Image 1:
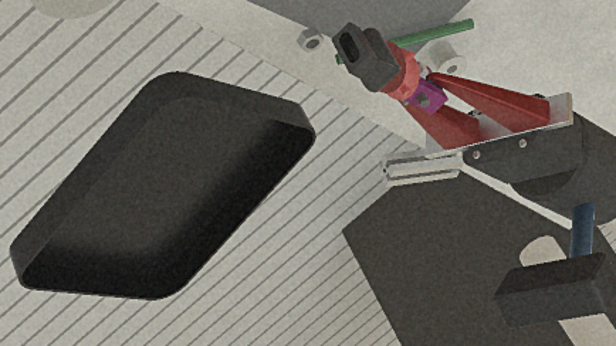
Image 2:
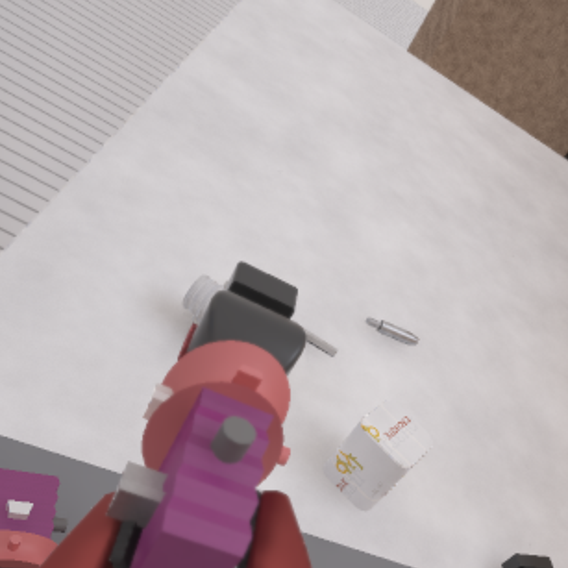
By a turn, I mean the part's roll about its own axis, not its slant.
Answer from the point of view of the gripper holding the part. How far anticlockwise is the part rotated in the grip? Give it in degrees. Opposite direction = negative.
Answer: -31
